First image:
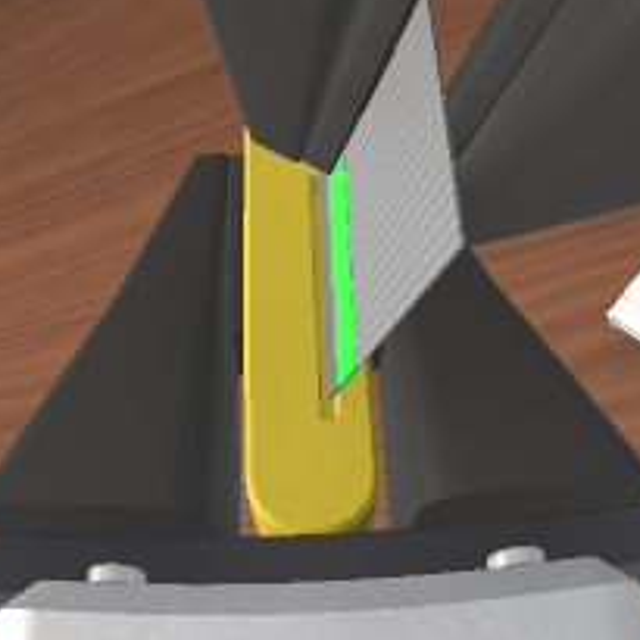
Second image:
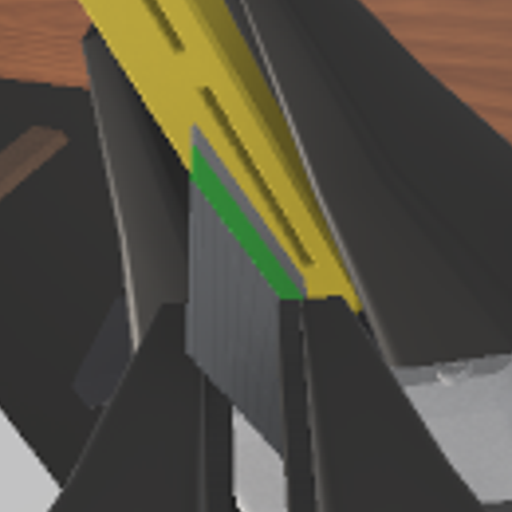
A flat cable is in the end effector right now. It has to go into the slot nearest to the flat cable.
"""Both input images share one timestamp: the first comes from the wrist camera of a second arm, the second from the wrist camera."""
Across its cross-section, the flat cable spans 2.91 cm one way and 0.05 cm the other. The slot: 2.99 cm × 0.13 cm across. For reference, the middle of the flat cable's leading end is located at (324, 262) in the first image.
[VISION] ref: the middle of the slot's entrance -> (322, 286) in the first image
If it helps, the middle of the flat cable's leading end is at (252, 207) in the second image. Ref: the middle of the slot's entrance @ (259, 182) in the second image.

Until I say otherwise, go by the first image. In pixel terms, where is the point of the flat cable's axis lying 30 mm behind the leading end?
(419, 88)
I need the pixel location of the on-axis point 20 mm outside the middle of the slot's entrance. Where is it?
(321, 172)
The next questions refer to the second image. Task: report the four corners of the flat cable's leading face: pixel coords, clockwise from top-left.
(194, 129), (198, 127), (303, 276), (299, 278)
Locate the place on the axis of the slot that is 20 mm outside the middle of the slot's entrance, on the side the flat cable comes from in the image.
(220, 297)
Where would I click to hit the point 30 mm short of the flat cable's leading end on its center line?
(260, 404)
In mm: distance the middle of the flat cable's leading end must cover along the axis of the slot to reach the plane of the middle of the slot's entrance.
5 mm
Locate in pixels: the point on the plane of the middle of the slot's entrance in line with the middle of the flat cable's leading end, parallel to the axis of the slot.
(261, 182)
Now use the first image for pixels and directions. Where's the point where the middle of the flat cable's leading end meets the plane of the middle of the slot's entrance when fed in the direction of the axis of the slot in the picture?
(324, 285)
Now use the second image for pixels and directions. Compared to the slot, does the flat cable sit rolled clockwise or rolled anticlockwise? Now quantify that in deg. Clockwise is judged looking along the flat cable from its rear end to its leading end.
0 deg
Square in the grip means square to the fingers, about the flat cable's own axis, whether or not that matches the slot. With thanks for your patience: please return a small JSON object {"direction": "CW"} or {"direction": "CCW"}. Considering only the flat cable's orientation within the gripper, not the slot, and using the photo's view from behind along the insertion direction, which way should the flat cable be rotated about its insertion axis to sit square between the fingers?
{"direction": "CW"}
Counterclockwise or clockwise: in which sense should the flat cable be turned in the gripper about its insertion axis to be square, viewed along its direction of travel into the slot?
Clockwise
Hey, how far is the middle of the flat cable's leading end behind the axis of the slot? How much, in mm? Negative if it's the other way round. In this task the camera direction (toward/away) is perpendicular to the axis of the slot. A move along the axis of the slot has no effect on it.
0
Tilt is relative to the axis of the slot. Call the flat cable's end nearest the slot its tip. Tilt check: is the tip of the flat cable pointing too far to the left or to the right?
left
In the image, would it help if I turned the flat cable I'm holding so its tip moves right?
Yes
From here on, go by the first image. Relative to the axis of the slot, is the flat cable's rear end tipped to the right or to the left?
Right
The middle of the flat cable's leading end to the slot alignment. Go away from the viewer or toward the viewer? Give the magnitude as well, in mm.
0 mm
